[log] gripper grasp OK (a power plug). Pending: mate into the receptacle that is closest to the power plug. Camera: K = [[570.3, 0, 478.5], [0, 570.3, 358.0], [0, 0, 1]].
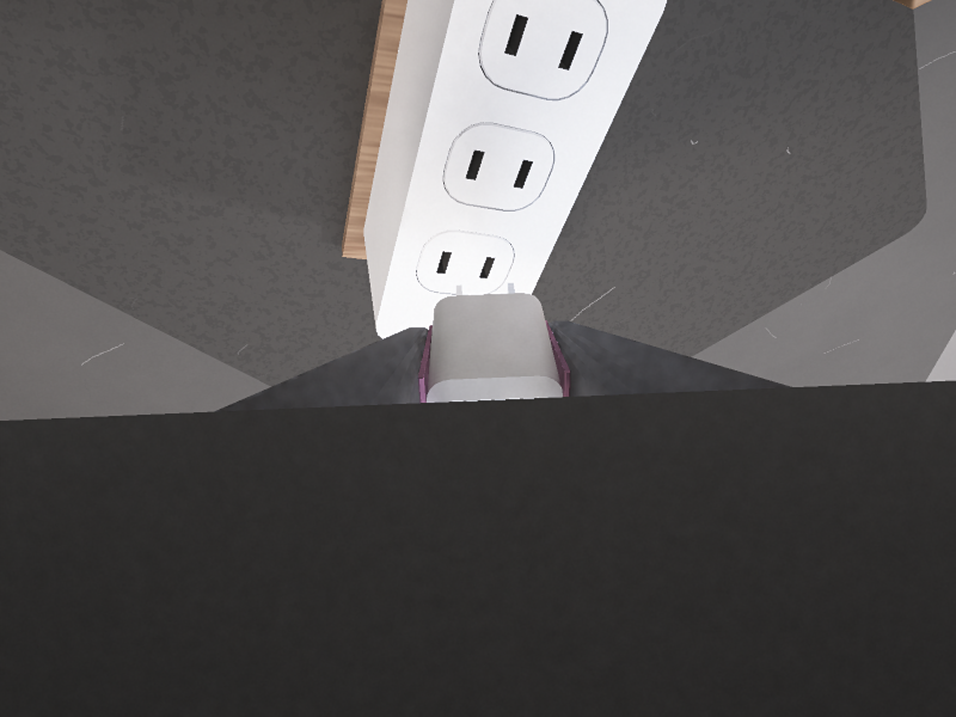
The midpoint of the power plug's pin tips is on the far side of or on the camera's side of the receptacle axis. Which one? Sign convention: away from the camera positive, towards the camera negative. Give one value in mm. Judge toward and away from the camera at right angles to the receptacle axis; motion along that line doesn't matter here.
-4.4

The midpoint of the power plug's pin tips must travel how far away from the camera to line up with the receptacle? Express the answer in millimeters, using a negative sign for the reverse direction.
4.4

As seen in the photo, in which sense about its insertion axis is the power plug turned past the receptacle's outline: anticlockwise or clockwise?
anticlockwise

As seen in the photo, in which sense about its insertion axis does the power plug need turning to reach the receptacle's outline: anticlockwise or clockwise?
clockwise

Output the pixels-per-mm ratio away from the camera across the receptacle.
2.8

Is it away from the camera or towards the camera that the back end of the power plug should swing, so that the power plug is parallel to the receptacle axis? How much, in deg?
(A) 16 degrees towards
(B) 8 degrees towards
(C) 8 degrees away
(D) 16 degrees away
D

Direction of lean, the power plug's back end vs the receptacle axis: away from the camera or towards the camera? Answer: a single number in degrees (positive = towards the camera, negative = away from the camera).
16

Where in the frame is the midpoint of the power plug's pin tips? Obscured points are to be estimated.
(485, 294)

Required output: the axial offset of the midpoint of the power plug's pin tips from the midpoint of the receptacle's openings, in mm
18.2

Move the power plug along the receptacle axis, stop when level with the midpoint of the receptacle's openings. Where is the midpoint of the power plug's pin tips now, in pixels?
(470, 250)

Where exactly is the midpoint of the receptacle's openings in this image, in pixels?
(465, 265)

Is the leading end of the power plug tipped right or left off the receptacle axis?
Right

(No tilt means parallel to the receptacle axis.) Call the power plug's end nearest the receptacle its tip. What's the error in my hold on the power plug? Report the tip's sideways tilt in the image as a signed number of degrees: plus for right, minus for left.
7°
